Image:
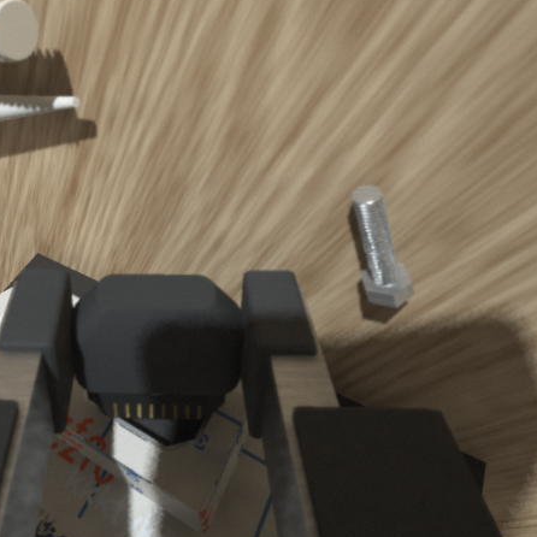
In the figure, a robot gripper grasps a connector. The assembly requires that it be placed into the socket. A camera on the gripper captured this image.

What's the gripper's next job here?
Tilt the connector's tail end 7° left and 8° closer to the camera, pivoting on its leading end. Twist it 30° clockwise, as seen from its tail end. Shift the connector 3.5 mm left and 1.9 mm farther from the camera. Then push it straight in.
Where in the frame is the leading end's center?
(157, 398)
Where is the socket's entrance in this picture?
(138, 401)
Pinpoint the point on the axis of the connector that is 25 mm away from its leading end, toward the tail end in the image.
(155, 294)
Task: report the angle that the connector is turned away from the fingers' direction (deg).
90°
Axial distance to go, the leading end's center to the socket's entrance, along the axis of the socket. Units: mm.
3.0 mm
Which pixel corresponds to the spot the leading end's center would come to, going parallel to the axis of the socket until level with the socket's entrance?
(159, 406)
